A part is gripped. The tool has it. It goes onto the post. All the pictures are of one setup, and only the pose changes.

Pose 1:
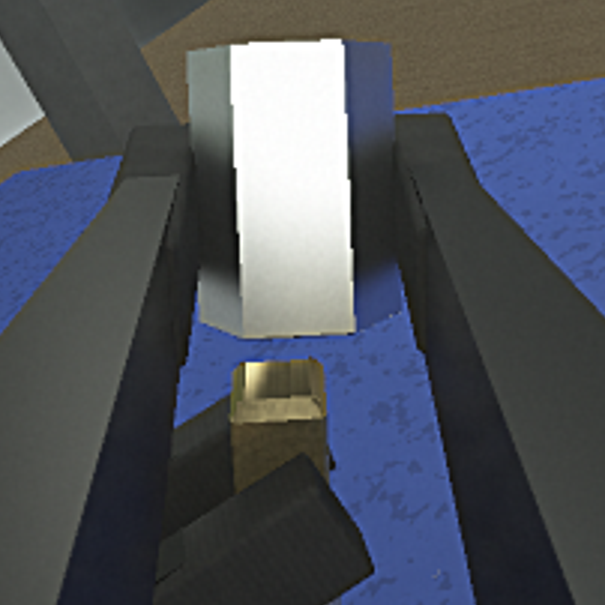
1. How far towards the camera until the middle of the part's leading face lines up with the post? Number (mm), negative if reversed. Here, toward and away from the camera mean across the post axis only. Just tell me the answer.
0.5

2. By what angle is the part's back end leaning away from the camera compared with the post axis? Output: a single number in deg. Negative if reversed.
19

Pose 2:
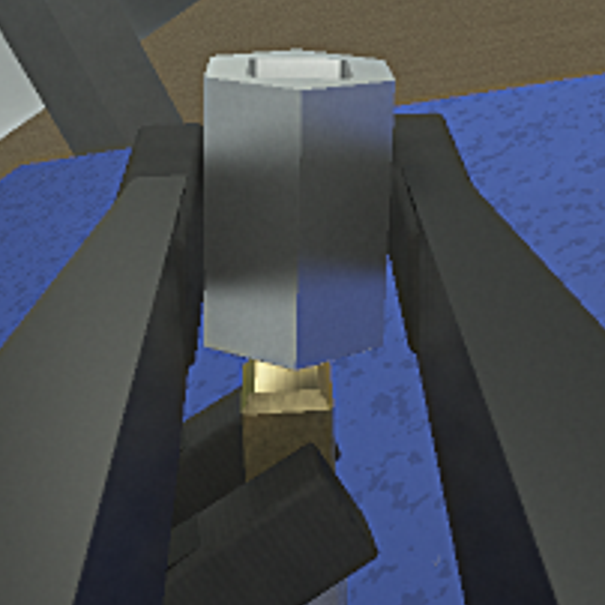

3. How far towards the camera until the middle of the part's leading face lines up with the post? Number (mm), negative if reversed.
-2.2

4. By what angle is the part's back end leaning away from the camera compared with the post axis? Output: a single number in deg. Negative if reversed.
7

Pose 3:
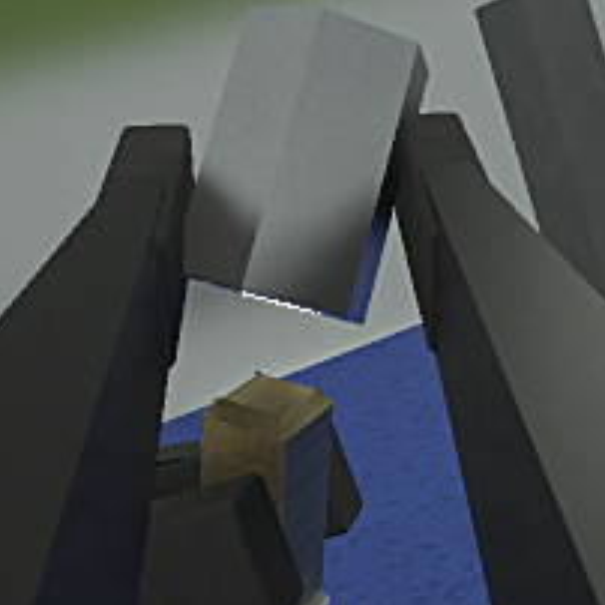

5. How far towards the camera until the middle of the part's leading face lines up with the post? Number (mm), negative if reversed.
2.1

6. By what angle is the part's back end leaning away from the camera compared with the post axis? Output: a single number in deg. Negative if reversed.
22

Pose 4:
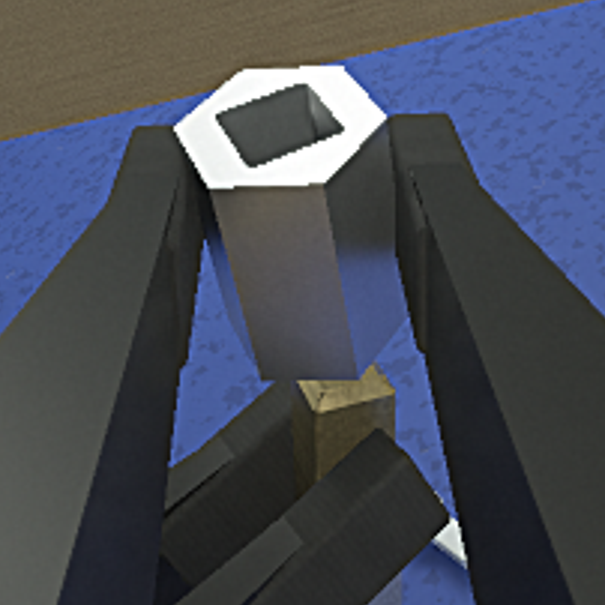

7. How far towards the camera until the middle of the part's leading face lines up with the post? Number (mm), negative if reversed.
-0.1

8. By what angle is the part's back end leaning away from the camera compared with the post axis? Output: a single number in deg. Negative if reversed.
-15

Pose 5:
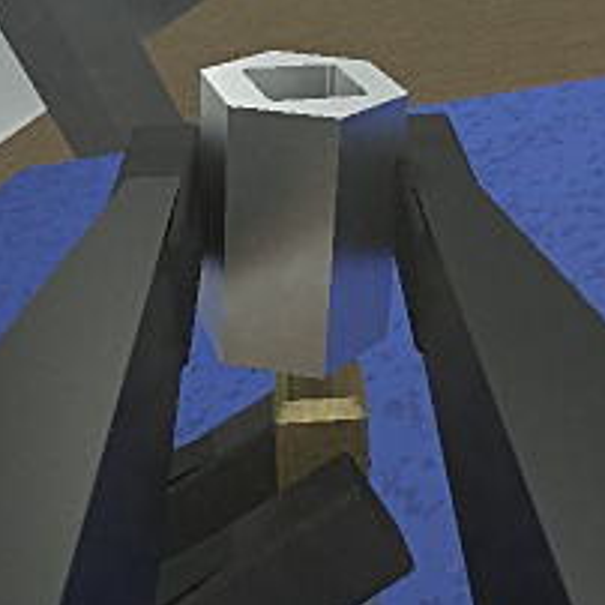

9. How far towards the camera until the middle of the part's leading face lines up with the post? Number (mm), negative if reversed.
3.5

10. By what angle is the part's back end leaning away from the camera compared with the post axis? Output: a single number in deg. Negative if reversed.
0

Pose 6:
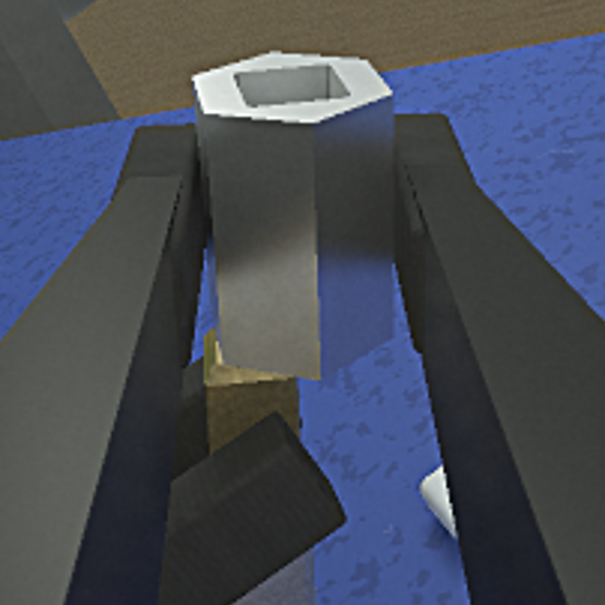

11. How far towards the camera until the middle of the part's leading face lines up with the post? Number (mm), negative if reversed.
0.1

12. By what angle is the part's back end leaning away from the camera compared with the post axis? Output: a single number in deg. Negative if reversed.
0
